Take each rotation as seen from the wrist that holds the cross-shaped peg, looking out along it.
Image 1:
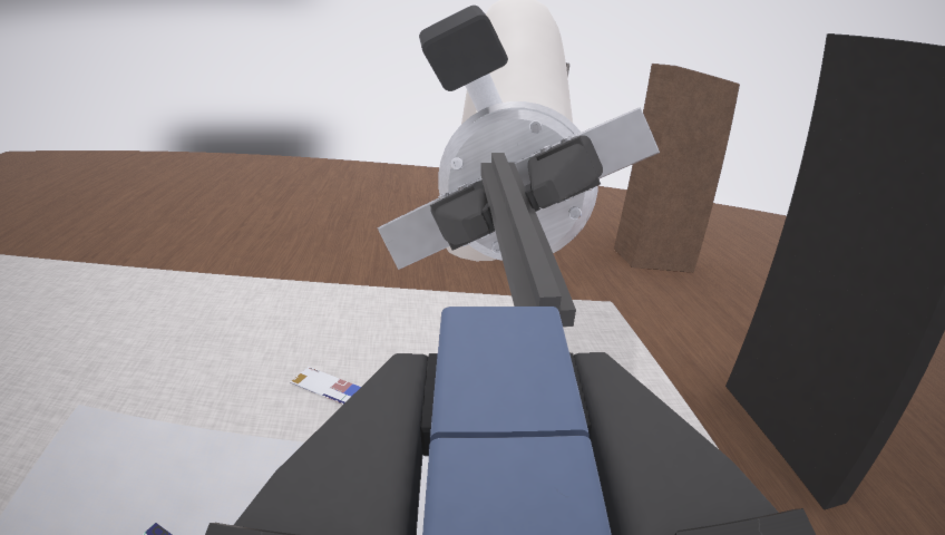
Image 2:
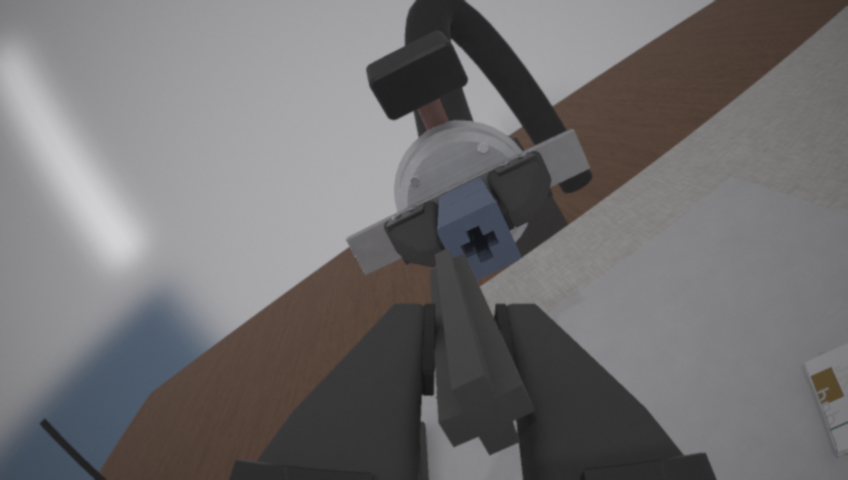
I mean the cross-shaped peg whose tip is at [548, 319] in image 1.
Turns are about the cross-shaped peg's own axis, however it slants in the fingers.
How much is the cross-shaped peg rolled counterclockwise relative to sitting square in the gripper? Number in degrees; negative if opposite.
27
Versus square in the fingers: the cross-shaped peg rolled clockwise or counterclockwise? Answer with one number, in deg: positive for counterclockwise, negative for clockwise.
27
